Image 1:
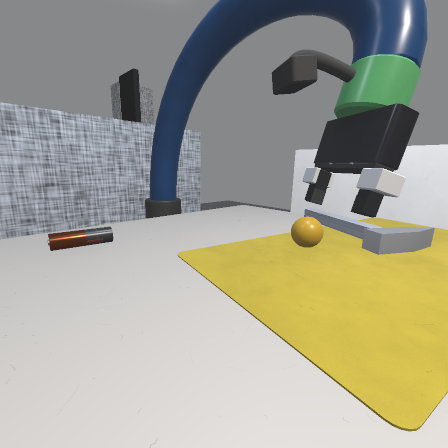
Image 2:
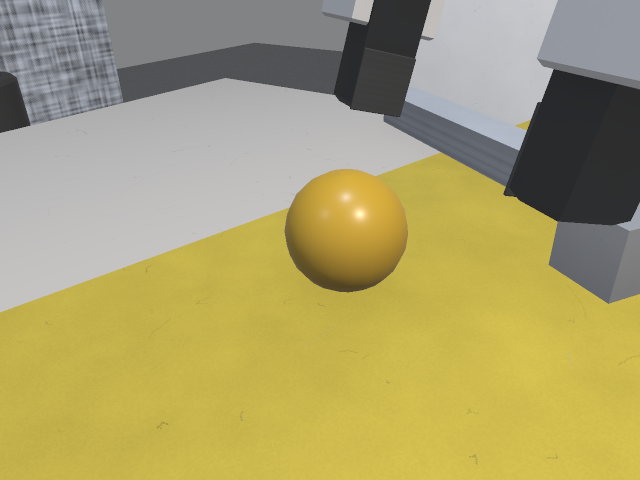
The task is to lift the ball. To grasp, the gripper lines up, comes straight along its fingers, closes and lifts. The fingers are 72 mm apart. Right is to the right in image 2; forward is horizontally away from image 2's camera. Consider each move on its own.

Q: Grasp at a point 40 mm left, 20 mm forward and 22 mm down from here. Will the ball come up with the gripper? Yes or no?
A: No

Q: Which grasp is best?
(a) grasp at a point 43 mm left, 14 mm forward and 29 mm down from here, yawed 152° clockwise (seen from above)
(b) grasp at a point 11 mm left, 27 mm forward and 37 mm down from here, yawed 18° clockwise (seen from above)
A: (b)

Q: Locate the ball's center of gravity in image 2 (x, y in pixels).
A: [346, 230]

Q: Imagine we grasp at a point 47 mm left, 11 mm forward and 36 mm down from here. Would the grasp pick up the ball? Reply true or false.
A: false

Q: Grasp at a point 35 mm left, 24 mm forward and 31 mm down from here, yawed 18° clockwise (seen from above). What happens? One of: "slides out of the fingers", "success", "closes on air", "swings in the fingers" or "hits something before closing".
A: success

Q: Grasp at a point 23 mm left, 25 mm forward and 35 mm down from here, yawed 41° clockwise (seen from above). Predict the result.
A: It's held firmly, and lifts cleanly.

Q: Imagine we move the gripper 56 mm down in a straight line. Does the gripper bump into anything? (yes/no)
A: yes

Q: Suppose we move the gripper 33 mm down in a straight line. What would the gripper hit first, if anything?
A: The ball

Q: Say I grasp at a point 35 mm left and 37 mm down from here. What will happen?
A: A finger hits the ball on the way in.

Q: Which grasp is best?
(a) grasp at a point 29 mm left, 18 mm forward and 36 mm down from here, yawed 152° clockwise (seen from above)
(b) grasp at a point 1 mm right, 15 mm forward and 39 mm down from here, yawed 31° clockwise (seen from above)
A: (a)

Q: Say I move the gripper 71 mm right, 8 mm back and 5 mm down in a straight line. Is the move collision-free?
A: Yes.

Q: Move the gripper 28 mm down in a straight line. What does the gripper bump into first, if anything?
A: The ball
